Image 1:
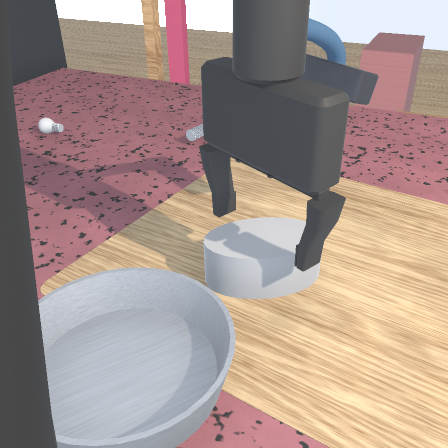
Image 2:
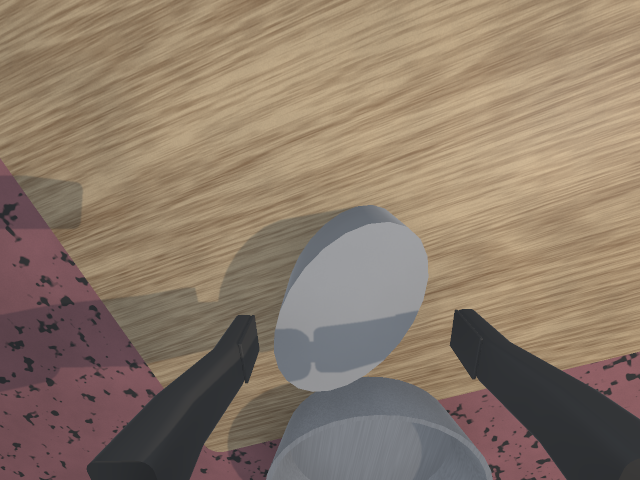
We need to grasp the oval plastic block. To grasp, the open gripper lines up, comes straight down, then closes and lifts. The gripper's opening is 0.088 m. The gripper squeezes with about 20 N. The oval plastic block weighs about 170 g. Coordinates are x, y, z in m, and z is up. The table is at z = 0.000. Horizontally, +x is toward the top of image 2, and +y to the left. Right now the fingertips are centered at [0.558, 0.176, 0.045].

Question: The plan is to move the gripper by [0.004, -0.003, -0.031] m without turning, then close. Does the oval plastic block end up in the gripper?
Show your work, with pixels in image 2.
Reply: Open fingertips: [275, 290] and [431, 285]
Their height above the table: 0.013 m
Way in: clear.
The fingers overlap it by 0.027 m from their tips.
Width at the pads: 0.068 m
Once gripped, the pads press on it about 10° from head-on.
Weight: about 170 g
Center of mass: [343, 294], 0.000 m horizontally from the middle of where it's gripped
The pads can hold that.
Answer: Yes

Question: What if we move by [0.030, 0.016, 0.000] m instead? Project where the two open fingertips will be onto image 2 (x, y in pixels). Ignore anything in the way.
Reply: [215, 272] and [425, 265]

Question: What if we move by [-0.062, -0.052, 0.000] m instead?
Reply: [364, 431] and [534, 429]

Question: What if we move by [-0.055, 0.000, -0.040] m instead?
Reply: [279, 361] and [409, 358]

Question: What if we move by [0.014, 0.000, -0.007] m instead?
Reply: [259, 297] and [448, 292]

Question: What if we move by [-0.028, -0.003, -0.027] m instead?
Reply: [276, 342] and [426, 339]
